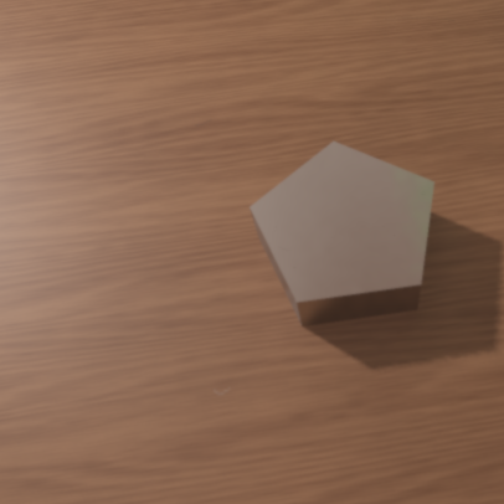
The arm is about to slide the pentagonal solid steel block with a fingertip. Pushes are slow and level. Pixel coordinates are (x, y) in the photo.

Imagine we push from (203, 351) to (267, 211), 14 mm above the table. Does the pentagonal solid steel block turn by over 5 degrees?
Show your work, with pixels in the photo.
In the photo, it goes mostly up.
The center of mass is at (347, 234). Projected to the push's height, it's at (347, 229).
The push's line passes left of the center of mass.
Pushing up, left of the center of mass, turns it clockwise.
Answer: Yes
